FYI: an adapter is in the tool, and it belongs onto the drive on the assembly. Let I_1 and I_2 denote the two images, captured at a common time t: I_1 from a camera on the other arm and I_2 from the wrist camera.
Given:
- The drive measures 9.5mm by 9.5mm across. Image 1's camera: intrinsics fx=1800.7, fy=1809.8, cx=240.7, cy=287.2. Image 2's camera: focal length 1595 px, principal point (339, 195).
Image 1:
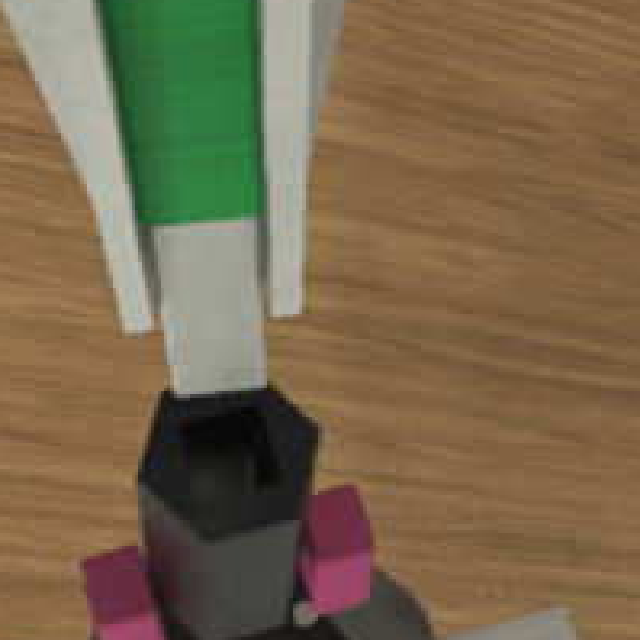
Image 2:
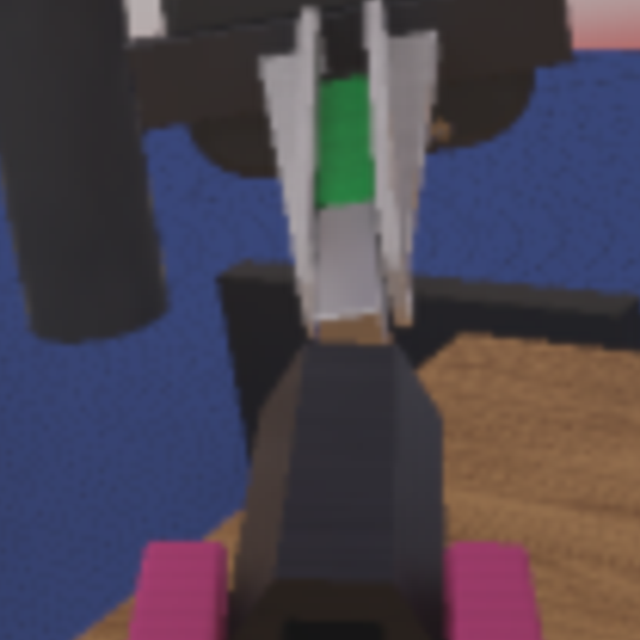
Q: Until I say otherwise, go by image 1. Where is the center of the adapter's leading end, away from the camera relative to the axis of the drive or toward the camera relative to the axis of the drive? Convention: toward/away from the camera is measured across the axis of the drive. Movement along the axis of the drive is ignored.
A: Toward
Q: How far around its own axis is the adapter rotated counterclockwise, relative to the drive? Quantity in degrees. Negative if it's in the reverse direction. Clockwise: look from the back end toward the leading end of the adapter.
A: -10
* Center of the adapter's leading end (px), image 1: (229, 453)
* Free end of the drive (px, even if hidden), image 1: (216, 350)
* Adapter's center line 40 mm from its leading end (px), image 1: (226, 553)
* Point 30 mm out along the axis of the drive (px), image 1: (226, 448)
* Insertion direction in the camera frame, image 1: [-0.03, -0.42, -0.91]
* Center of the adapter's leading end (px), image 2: (351, 411)
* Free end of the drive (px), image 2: (352, 344)
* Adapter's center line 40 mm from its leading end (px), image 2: (336, 616)
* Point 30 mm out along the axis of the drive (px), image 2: (353, 460)
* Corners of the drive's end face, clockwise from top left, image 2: (316, 321), (377, 312), (387, 366), (327, 375)
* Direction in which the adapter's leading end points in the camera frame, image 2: [0.04, -0.38, 0.92]
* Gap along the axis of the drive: 23.3 mm
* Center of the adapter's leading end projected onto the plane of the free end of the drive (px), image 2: (350, 325)
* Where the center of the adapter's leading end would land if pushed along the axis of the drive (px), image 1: (221, 377)
